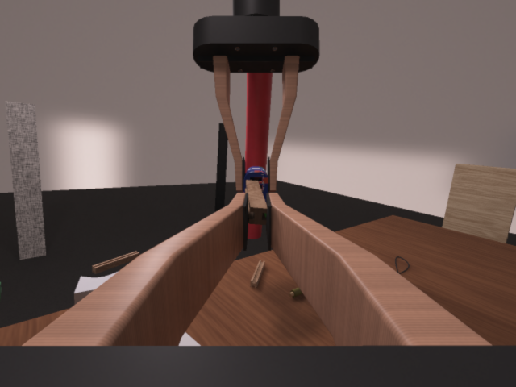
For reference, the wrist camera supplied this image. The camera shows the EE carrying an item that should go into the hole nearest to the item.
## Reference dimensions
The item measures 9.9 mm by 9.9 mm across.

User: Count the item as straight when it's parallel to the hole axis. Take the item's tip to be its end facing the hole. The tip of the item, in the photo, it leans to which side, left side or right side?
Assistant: left
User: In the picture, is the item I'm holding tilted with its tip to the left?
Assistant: Yes
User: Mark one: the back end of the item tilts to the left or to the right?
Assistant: right
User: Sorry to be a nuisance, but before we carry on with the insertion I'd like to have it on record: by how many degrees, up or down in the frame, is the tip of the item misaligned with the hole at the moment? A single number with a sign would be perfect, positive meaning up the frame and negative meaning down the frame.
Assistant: +3.3°
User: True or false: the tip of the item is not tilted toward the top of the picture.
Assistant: False
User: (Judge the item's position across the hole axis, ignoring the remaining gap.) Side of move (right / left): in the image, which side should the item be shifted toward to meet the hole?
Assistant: Right
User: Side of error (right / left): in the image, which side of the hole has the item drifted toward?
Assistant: Left
